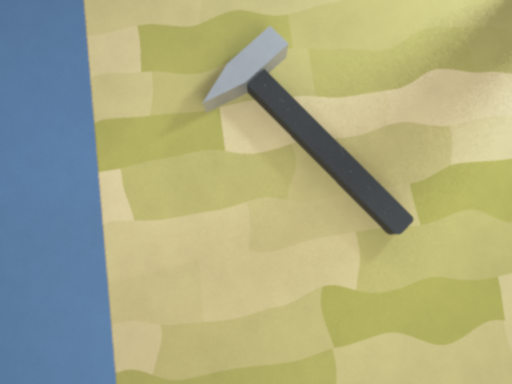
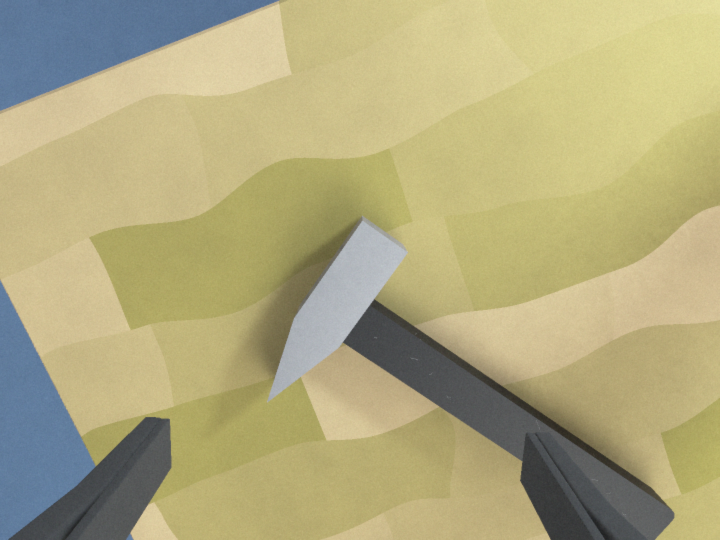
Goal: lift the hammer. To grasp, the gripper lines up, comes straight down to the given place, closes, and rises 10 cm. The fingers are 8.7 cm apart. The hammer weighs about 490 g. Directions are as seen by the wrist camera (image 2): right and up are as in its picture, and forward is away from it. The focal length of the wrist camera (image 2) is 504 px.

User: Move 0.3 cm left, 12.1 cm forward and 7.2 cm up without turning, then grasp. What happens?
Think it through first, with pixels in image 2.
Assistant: Open fingertips: [258, 210] and [437, 218]
Their height above the table: 1.5 cm
Way in: clear.
The fingers overlap it by 1.2 cm from their tips.
They only catch its edge, so the first finger pushes it aside.
Answer: A finger catches its edge, and pushes it aside.

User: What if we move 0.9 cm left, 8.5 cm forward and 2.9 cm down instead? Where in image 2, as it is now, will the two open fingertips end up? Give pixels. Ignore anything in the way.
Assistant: [226, 443] and [435, 451]

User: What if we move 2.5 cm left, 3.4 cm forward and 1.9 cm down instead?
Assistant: [132, 465] and [407, 476]

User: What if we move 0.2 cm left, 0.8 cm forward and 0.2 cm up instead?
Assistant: [174, 424] and [504, 437]

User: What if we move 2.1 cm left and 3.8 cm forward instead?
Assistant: [152, 402] and [420, 412]

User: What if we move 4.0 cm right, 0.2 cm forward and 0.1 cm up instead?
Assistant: [334, 435] and [678, 448]

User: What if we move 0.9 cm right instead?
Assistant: [208, 442] and [558, 456]

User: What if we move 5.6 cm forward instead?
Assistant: [229, 388] and [472, 398]

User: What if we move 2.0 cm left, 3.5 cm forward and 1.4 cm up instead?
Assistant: [150, 361] and [425, 372]
